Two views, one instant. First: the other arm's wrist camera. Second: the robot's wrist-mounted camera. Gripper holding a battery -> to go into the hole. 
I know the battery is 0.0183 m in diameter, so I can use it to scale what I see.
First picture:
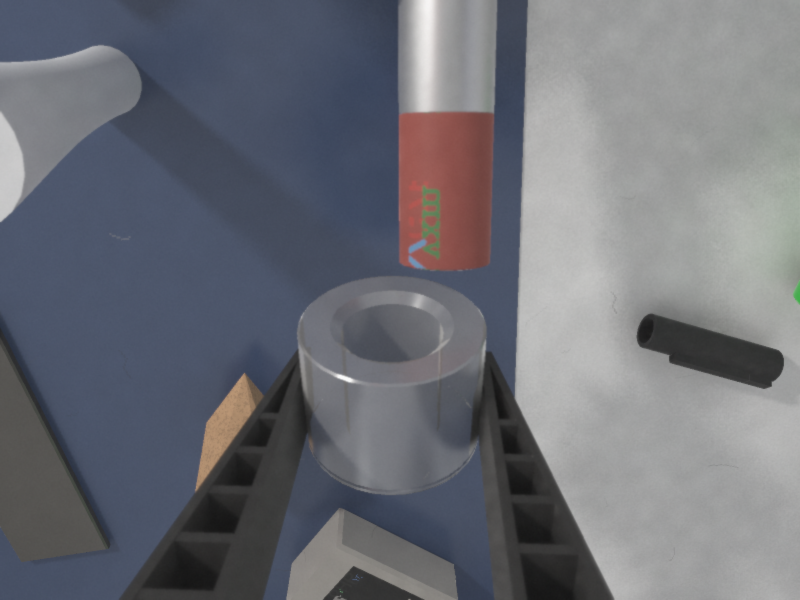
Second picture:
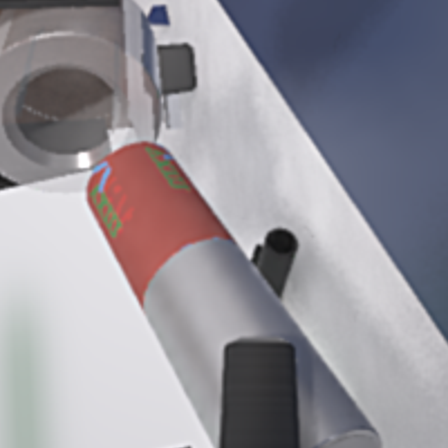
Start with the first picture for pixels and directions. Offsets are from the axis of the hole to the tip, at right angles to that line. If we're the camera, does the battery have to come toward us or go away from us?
toward us
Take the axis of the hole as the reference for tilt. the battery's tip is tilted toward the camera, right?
yes
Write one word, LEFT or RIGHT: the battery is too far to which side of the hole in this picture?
RIGHT
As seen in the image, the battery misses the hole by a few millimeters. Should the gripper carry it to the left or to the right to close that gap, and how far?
To the left, 10.2 mm
